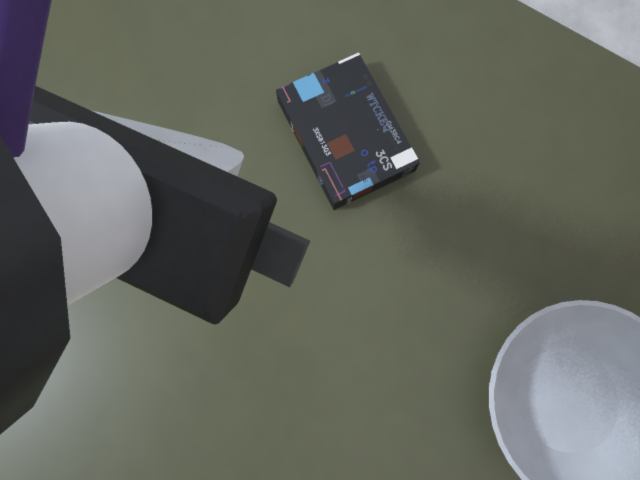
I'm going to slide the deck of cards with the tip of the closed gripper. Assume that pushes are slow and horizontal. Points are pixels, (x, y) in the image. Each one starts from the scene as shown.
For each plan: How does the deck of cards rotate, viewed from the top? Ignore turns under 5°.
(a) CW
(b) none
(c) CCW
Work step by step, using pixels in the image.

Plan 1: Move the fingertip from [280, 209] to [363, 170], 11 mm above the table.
Center of mass: [346, 131]
Looking along the push, its line passes 32 mm right of the center of mass.
Pushing on the right turns it counterclockwise.
Answer: c

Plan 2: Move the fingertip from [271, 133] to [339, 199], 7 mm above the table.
Center of mass: [346, 131]
Looking along the push, its line passes 39 mm right of the center of mass.
Pushing on the right turns it counterclockwise.
Answer: c
